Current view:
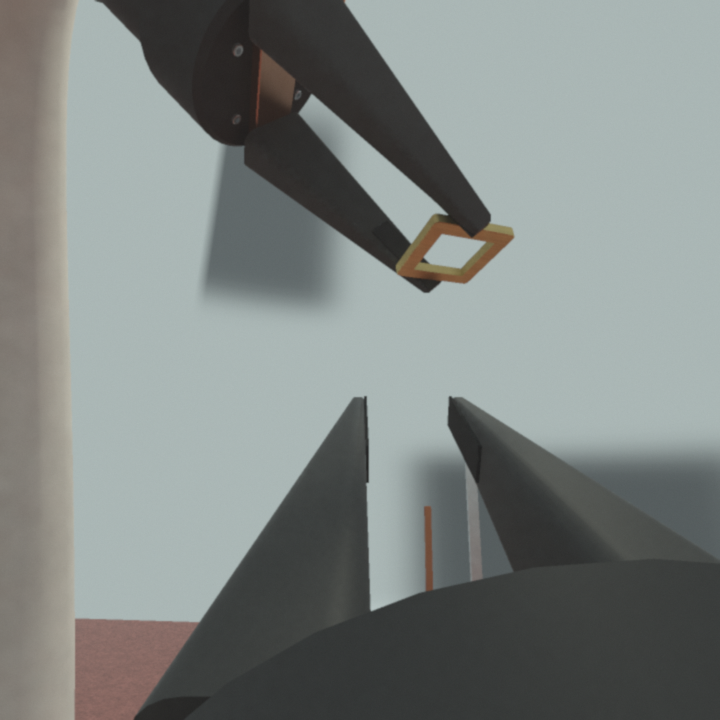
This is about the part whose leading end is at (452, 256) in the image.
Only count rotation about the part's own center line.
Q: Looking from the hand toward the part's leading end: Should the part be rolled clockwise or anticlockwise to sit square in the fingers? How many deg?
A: clockwise, 4°
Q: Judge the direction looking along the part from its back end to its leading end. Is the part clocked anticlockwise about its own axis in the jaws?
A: yes
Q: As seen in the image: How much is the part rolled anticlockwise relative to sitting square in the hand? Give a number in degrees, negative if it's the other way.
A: -4
